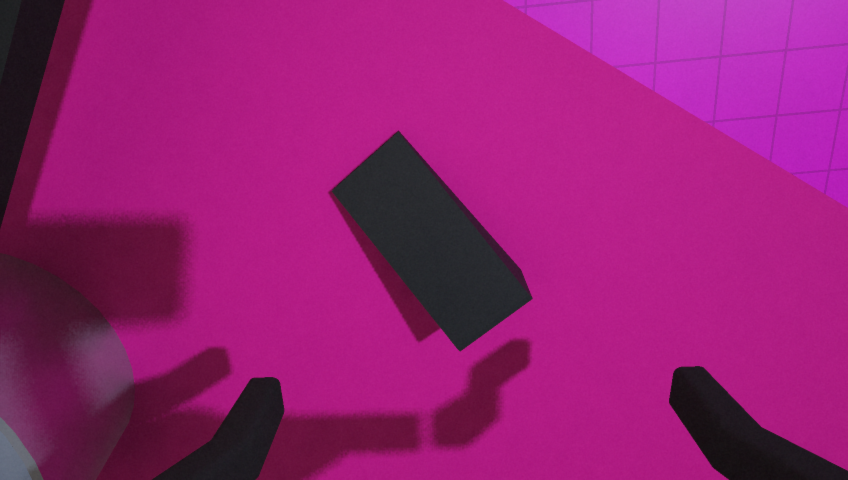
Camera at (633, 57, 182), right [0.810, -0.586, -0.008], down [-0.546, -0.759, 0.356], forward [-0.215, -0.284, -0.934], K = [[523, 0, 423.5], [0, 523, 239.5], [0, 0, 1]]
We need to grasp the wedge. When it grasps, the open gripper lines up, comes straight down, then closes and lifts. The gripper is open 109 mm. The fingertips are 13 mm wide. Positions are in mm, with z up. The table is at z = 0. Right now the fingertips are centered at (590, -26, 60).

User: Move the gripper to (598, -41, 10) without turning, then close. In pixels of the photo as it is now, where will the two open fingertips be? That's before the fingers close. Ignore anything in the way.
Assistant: (361, 329) and (652, 321)

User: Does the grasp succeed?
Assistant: No
